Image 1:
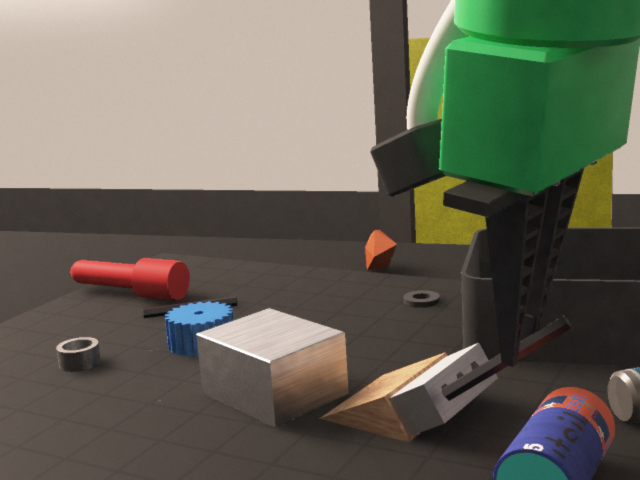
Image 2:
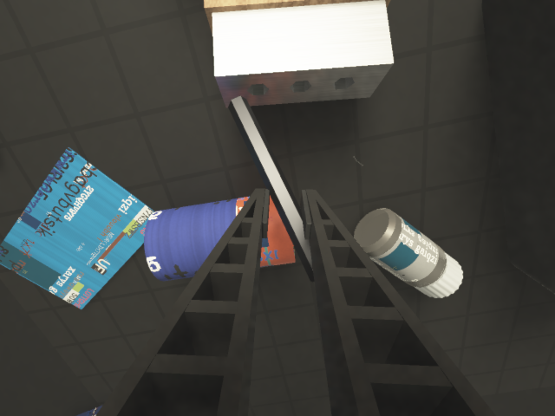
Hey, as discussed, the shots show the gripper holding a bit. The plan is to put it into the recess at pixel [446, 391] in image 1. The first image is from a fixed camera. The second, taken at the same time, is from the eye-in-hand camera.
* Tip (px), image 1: x=445, y=394
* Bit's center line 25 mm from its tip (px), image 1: x=491, y=367
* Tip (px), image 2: x=236, y=102
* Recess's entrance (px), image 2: x=257, y=89
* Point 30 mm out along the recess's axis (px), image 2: x=263, y=173
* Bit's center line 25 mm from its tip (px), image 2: x=266, y=163
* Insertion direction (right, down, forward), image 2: [-0.07, -0.99, 0.13]
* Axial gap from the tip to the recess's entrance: 4 mm
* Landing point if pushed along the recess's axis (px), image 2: x=236, y=91
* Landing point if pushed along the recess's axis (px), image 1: x=439, y=397
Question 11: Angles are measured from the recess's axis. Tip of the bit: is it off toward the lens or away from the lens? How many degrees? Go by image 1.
Toward the lens, 20°
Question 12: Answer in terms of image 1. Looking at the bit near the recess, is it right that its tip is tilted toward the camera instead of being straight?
Yes
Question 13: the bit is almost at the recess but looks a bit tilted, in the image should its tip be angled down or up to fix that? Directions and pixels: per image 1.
its tip should be angled up.
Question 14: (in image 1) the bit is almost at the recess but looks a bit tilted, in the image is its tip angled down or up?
its tip is angled down.
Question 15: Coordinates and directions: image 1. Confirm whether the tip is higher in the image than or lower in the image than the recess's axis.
Lower
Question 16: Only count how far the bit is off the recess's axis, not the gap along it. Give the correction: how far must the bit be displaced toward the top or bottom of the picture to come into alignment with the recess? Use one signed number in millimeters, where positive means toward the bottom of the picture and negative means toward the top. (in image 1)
-1 mm
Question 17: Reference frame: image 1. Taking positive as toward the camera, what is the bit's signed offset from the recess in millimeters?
+8 mm
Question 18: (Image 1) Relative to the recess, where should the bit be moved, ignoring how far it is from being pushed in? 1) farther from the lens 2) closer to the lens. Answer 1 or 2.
1
